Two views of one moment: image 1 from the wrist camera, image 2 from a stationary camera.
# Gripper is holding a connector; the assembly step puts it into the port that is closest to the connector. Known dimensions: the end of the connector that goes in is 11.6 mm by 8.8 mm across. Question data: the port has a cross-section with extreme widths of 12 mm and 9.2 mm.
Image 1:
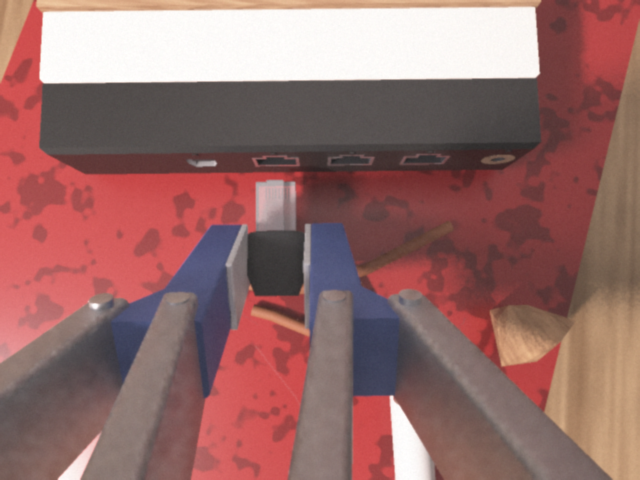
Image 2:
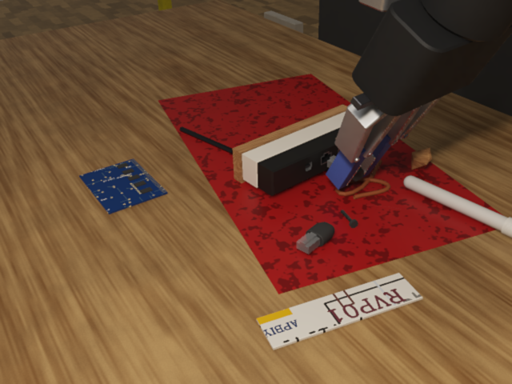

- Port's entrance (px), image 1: (276, 162)
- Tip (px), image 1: (276, 184)
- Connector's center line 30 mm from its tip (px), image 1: (276, 283)
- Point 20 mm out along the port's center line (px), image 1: (276, 227)
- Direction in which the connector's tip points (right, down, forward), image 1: [-0.01, -0.99, 0.11]
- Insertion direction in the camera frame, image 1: [-0.01, -0.99, 0.11]
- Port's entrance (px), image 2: (326, 158)
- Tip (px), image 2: (331, 161)
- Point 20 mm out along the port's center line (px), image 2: (342, 166)
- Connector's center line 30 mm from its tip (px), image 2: (355, 174)
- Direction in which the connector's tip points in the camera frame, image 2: [-0.63, -0.41, 0.66]
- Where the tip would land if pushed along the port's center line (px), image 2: (326, 158)
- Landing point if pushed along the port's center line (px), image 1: (276, 162)

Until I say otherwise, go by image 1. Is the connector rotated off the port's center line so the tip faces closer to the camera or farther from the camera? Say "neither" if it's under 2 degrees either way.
neither
